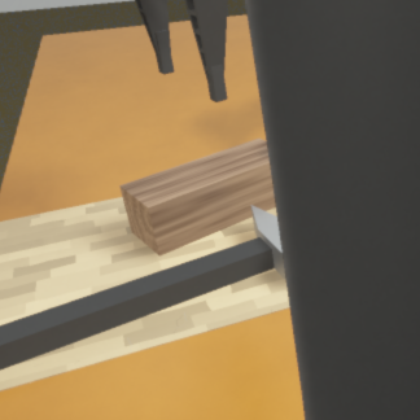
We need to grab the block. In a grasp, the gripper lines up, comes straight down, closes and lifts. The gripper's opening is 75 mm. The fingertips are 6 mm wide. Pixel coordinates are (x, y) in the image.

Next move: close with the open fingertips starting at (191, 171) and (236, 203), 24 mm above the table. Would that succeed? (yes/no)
yes
